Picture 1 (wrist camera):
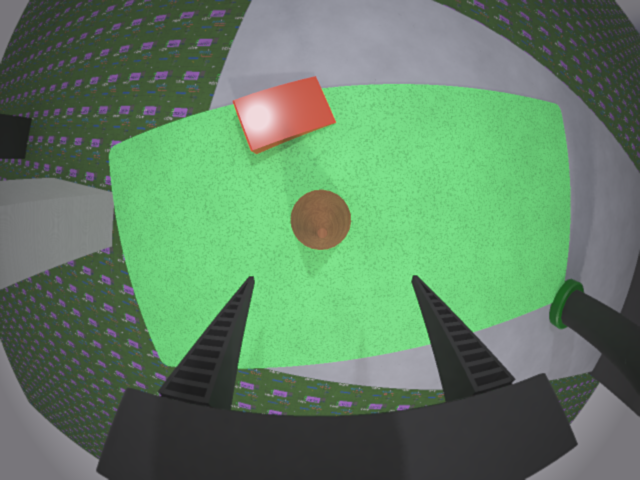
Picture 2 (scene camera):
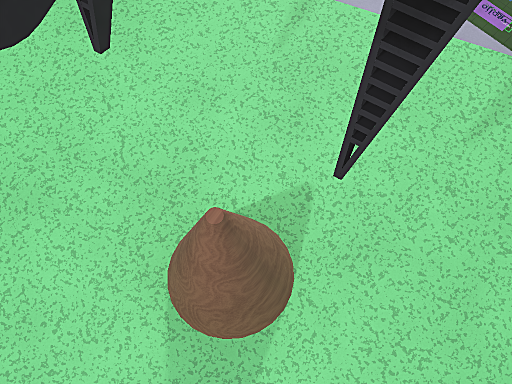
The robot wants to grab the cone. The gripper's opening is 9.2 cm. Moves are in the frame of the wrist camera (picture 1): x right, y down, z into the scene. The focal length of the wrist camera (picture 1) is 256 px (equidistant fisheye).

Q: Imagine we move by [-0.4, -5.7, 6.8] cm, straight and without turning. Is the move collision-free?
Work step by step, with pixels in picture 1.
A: Path of the gripper's tip: [334, 280] to [325, 198]
Height above the table: 13.0 cm to 5.2 cm
Nothing is in the way.
Answer: Yes

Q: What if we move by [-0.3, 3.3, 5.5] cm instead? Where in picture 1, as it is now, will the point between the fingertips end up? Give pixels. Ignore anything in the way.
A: [326, 309]

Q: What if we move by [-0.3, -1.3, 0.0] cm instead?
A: [329, 257]

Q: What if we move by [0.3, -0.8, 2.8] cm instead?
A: [337, 262]

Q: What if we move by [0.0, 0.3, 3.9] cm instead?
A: [331, 276]

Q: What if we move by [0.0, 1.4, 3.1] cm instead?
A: [332, 292]

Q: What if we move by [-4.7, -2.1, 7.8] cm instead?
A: [276, 242]

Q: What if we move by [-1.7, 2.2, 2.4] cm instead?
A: [306, 306]

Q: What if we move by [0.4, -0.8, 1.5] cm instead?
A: [340, 262]
